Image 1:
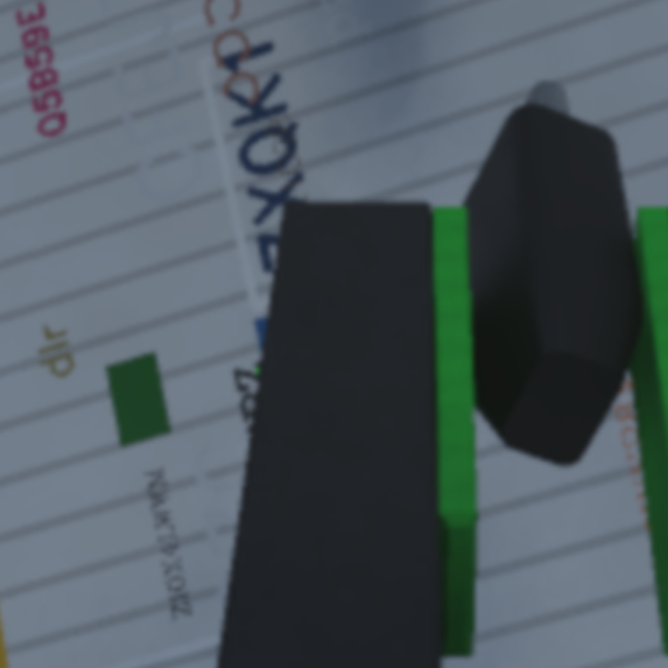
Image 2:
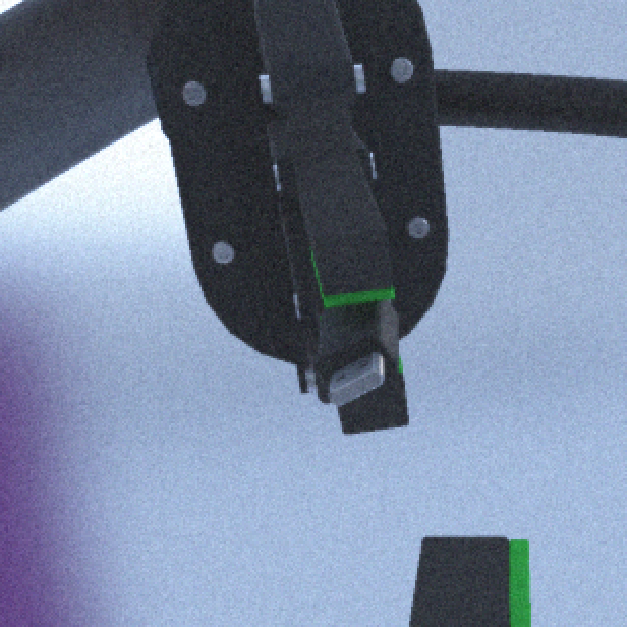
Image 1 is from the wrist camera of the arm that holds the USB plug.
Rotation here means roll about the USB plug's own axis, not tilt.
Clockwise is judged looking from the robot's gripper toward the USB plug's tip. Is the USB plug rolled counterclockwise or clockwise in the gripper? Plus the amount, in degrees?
23° clockwise
